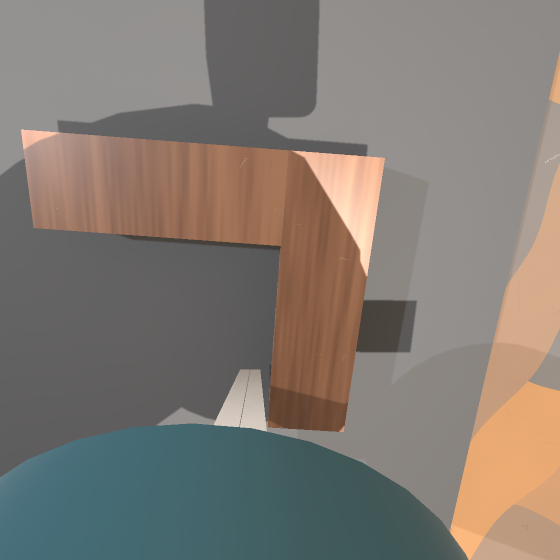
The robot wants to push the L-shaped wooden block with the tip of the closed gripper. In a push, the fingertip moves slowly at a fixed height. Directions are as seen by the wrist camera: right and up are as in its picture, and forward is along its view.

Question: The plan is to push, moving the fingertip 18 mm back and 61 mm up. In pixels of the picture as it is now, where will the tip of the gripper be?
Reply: [245, 191]

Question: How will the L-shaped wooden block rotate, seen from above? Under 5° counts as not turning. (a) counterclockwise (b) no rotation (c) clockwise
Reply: b
